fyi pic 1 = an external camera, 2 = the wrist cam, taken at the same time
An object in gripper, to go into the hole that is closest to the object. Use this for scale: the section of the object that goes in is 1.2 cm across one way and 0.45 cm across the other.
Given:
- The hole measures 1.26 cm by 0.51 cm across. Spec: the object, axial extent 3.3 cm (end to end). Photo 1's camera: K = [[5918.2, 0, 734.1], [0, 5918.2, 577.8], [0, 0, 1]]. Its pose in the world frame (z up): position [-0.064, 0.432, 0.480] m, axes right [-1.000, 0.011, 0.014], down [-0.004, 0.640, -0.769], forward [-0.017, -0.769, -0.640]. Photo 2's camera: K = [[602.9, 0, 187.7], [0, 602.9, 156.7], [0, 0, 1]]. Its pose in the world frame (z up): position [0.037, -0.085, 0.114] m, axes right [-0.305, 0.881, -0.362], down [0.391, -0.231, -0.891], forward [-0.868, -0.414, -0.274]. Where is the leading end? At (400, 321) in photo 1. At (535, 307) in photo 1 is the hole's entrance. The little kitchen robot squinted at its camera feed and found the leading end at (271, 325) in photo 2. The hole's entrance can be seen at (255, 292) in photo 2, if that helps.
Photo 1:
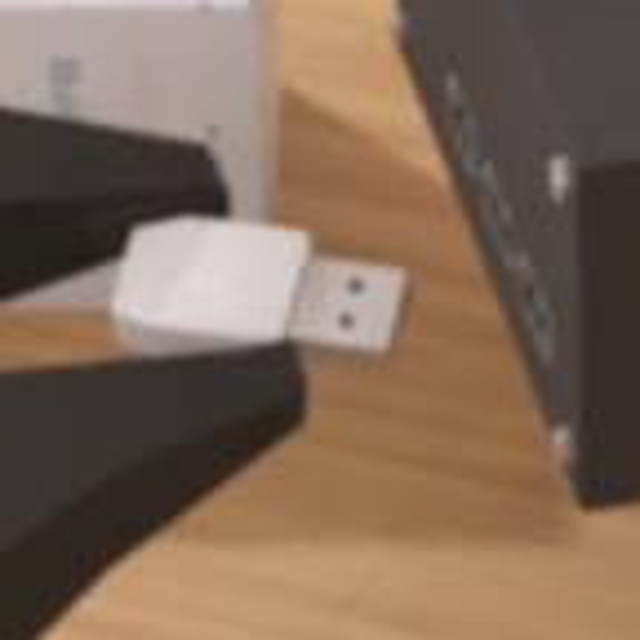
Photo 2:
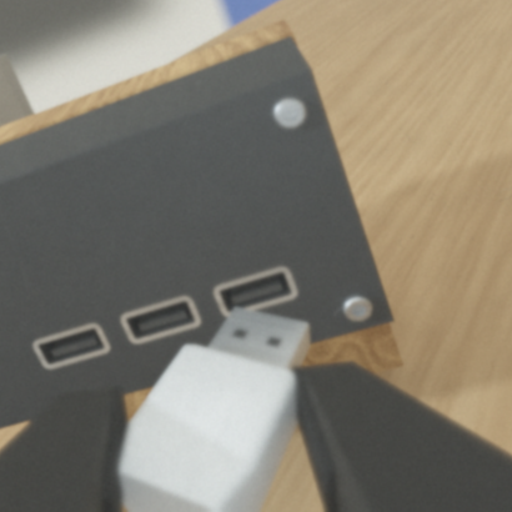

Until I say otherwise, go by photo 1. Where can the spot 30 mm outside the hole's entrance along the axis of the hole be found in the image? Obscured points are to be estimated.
(285, 345)

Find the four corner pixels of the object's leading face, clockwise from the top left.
(409, 269), (411, 293), (390, 373), (388, 350)

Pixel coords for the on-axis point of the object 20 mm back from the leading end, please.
(232, 299)

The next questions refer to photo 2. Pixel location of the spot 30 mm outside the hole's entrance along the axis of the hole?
(261, 409)

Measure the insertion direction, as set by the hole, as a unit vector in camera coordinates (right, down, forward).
[0.08, -0.32, 0.94]

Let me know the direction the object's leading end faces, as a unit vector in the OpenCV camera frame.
[0.46, -0.40, 0.79]

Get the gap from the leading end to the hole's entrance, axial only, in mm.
17

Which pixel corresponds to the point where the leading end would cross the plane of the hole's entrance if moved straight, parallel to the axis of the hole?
(266, 270)

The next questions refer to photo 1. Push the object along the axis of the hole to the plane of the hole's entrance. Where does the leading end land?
(541, 300)

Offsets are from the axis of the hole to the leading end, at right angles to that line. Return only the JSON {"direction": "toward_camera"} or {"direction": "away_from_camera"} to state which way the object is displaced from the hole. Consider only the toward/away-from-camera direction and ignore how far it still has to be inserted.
{"direction": "toward_camera"}

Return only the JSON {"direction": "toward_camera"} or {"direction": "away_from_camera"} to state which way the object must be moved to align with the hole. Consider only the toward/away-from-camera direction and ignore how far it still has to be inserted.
{"direction": "away_from_camera"}

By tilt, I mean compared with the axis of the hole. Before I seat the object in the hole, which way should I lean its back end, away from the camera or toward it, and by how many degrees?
Toward the camera, by 19 degrees.

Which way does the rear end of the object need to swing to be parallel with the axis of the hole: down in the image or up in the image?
Down

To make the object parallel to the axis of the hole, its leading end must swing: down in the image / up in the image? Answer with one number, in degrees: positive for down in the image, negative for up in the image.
-16

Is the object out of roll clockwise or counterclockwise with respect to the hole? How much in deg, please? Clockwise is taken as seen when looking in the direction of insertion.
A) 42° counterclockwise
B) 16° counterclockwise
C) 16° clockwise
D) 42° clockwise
C

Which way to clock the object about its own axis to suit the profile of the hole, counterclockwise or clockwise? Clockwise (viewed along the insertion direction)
Counterclockwise
